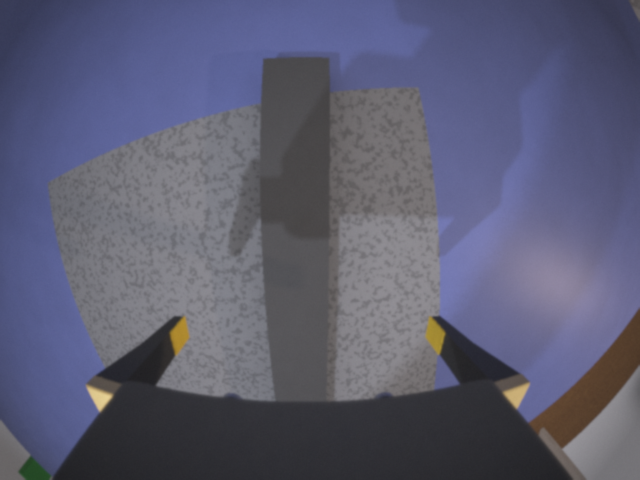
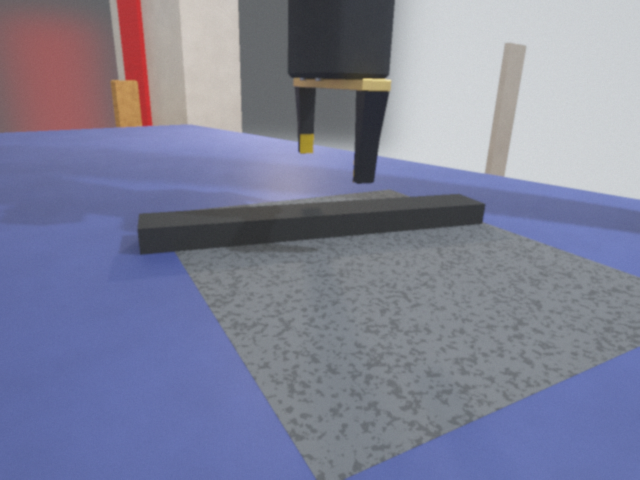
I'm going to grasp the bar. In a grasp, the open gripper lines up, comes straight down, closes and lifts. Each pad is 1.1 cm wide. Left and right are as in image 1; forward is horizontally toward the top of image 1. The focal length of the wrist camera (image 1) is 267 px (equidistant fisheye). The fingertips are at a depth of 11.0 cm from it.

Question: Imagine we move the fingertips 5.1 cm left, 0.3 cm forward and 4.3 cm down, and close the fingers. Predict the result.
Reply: A finger hits the bar on the way in.

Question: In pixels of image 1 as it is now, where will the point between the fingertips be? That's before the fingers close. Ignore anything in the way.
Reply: [221, 287]
